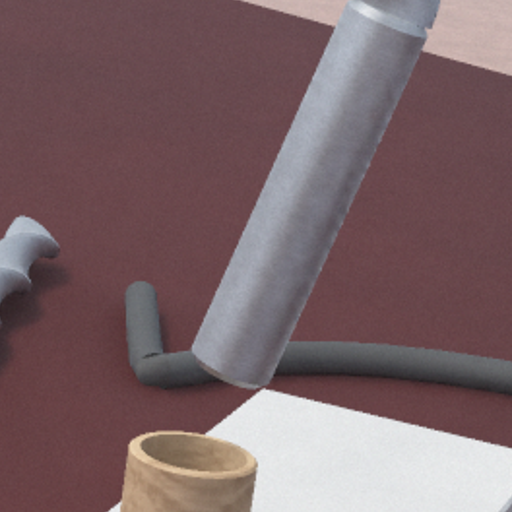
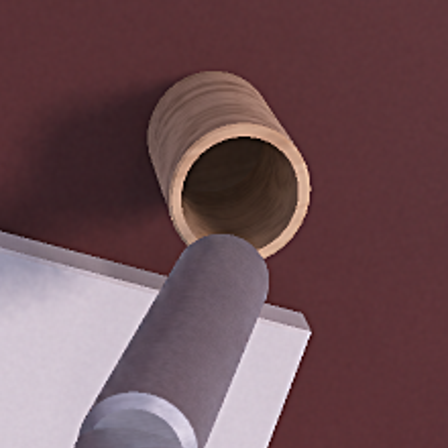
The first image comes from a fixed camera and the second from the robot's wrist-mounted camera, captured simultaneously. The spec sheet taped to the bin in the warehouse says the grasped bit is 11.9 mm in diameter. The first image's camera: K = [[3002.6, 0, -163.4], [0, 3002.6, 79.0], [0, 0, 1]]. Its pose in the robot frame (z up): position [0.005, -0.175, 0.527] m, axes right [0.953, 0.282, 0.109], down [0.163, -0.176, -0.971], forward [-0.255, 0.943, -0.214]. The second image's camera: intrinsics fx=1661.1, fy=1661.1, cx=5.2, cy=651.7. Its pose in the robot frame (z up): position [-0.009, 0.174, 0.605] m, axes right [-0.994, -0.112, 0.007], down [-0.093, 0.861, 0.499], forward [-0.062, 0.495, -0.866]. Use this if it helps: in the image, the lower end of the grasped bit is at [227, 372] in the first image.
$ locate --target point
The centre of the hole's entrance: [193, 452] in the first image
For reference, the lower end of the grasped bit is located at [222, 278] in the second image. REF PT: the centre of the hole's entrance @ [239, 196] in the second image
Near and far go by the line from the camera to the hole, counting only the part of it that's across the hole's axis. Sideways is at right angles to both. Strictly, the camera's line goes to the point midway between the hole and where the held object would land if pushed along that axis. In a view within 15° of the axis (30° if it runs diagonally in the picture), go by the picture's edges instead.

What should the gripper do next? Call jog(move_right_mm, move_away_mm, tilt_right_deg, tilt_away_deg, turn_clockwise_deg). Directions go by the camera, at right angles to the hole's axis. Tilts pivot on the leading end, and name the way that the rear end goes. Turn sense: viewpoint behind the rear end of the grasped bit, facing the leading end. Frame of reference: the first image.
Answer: jog(-3.0, -7.5, -15, 0, 0)
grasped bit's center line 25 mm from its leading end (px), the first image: [298, 214]
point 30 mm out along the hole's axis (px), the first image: [223, 246]
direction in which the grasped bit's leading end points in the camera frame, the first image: [-0.37, 0.90, 0.24]
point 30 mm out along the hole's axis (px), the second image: [274, 266]
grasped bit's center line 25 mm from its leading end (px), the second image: [189, 345]
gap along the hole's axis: 10 mm
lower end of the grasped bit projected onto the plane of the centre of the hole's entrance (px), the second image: [213, 254]
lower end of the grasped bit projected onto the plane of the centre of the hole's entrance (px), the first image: [217, 439]
